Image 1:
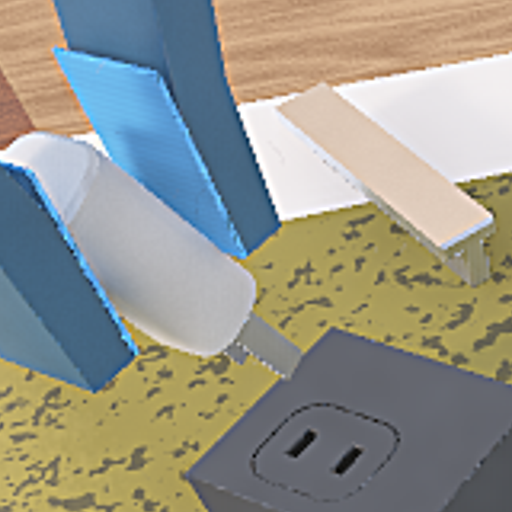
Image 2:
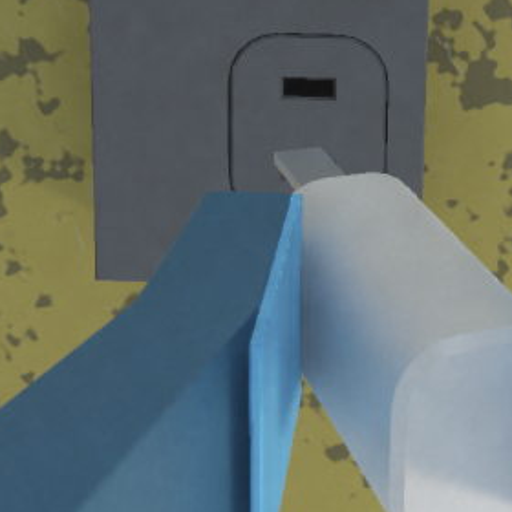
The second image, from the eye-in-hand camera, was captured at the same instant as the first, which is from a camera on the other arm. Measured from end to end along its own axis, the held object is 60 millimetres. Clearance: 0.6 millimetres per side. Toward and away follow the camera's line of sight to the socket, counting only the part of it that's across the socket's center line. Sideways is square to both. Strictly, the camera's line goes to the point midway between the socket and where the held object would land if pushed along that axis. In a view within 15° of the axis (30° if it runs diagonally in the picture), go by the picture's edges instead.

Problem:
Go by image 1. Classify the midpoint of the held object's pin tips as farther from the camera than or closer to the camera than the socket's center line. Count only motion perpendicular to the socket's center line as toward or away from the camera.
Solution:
Farther
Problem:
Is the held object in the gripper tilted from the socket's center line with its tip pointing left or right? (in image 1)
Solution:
Right
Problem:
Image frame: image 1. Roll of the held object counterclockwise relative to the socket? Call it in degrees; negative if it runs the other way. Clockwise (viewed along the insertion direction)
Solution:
0
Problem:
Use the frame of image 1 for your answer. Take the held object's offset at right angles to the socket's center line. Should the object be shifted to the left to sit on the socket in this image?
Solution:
No
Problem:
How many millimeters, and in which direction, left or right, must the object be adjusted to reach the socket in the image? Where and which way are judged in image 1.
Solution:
1.0 mm, right
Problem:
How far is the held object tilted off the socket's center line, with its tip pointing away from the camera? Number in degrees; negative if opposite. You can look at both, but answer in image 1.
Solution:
10
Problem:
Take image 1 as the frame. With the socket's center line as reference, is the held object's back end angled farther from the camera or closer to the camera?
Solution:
Closer
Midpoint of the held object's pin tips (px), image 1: (271, 358)
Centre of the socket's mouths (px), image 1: (325, 451)
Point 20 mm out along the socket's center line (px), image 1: (288, 380)
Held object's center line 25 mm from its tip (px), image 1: (184, 293)
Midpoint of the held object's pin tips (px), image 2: (296, 199)
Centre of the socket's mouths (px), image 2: (307, 129)
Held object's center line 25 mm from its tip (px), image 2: (359, 281)
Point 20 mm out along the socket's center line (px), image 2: (296, 175)
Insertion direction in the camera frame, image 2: [-0.01, -0.22, 0.97]
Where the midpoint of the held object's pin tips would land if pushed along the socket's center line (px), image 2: (310, 137)
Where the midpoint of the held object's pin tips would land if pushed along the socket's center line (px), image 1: (319, 450)
